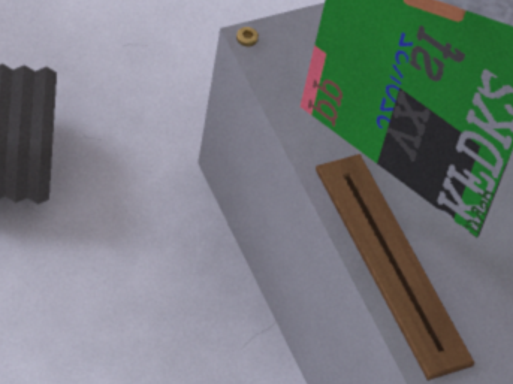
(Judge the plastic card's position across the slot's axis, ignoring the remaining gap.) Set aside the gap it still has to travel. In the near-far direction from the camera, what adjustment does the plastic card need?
Move it nearer the camera.
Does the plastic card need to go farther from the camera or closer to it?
Closer to the camera, by 7.6 mm.
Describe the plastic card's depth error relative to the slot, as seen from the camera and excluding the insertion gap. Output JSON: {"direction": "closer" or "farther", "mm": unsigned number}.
{"direction": "farther", "mm": 7.6}
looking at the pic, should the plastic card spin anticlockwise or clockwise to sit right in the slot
clockwise
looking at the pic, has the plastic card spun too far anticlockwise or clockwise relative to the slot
anticlockwise
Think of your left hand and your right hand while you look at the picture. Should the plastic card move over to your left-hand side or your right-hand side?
It should move over to the right-hand side.
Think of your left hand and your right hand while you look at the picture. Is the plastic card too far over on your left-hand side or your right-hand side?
It's too far over on the left-hand side.
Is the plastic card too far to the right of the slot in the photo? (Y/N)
N
